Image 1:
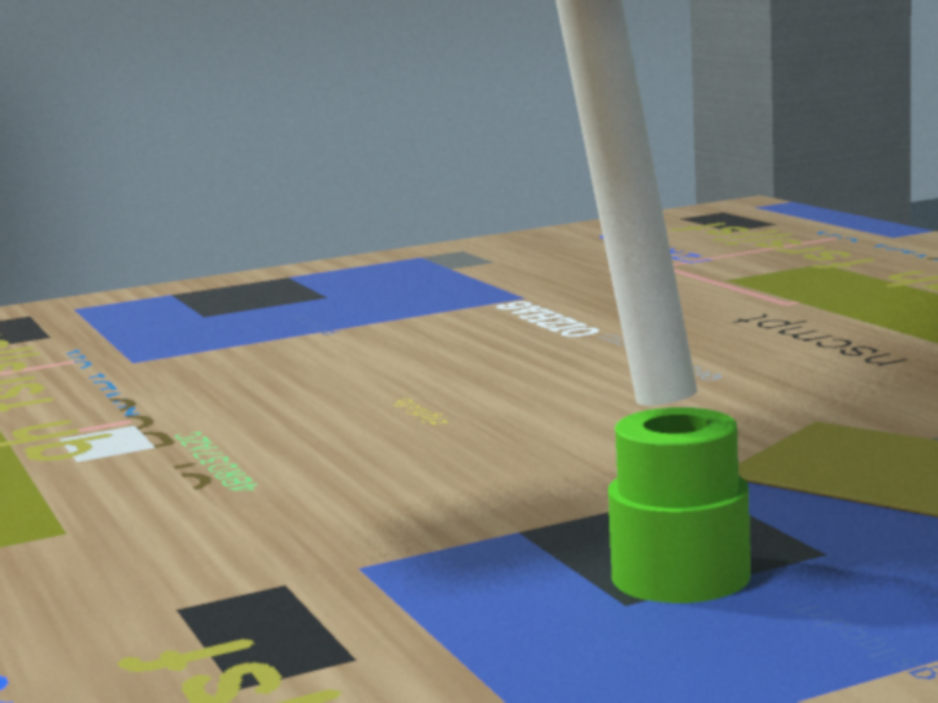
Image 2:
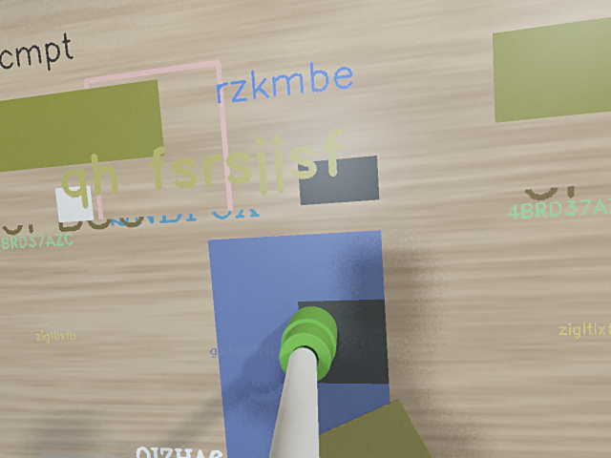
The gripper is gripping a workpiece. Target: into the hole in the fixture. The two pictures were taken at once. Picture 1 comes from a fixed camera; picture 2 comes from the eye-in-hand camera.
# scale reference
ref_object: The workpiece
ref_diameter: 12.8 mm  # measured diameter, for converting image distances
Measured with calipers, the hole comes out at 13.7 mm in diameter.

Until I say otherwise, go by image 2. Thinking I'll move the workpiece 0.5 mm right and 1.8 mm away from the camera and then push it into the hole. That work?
Not yet. Swing the workpiece's tail end 4.2 degrees left and 8.1 degrees away from the camera, pivoting on its tip. Then make that move, and push it straight in.
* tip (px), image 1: (666, 396)
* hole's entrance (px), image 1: (675, 424)
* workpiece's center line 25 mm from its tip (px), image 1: (644, 279)
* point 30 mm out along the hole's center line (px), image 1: (670, 283)
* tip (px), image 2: (302, 361)
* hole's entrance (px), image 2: (304, 358)
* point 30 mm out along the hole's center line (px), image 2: (294, 397)
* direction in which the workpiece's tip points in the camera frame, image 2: [0.03, 0.04, 1.00]
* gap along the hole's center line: 6.4 mm
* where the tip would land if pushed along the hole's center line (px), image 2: (304, 355)
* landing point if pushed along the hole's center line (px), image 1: (668, 425)
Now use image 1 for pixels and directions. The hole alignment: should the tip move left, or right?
right
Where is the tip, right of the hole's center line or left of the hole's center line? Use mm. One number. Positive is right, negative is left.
-1.6
